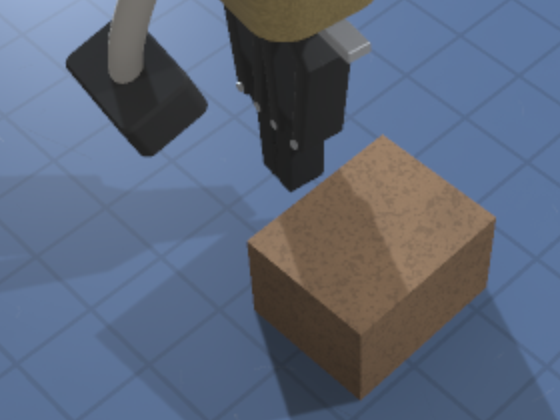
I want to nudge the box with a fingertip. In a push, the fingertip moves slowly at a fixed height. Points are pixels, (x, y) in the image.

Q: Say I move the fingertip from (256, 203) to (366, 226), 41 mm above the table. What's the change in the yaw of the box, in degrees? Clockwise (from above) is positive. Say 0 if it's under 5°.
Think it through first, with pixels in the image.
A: In the image, it goes mostly right.
The center of mass is at (371, 265). Projected to the push's height, it's at (371, 247).
The push's line passes above the center of mass.
Pushing right, above the center of mass, turns it clockwise.
Answer: 9
